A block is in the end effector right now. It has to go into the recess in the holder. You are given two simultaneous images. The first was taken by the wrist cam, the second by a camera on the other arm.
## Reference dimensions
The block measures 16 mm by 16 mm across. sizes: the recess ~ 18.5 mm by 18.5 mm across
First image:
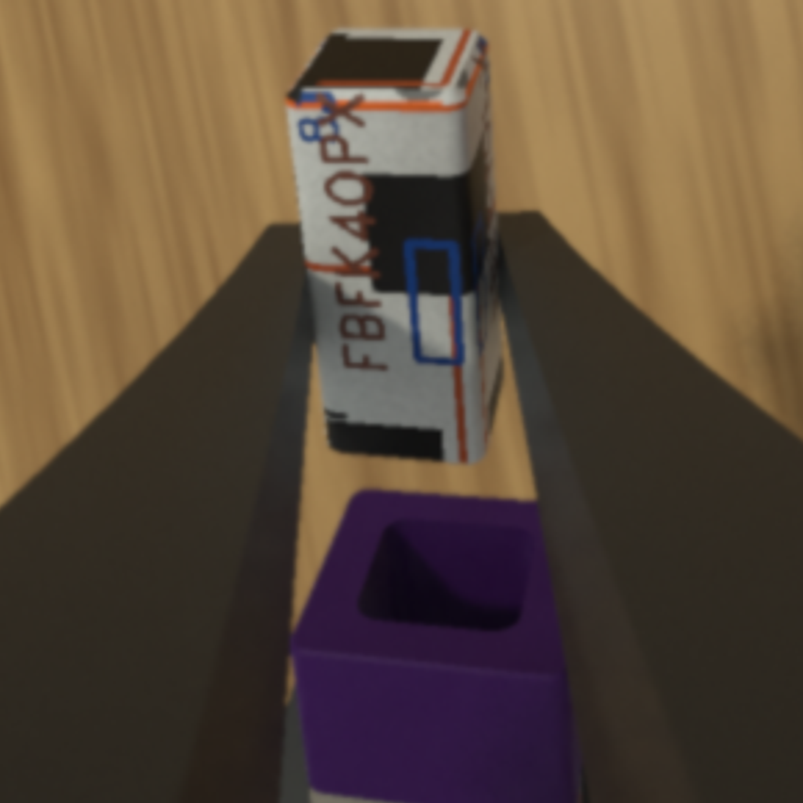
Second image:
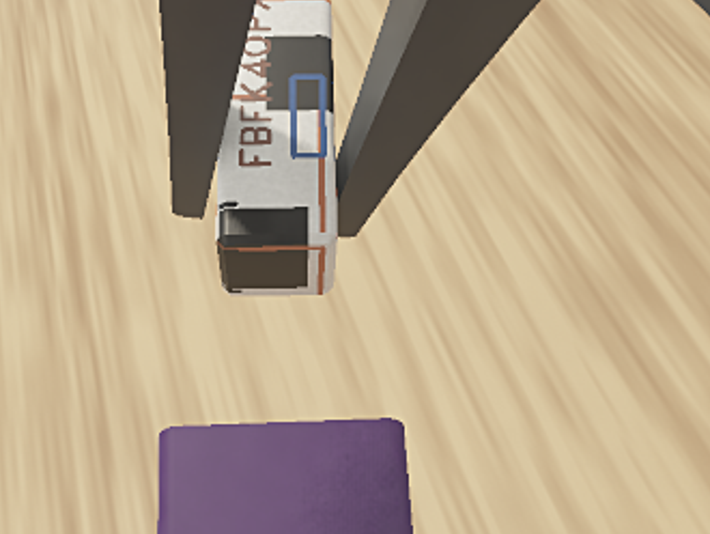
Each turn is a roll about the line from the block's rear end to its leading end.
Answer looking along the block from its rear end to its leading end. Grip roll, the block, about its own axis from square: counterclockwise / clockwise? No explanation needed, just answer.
clockwise
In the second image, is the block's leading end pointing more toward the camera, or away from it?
toward
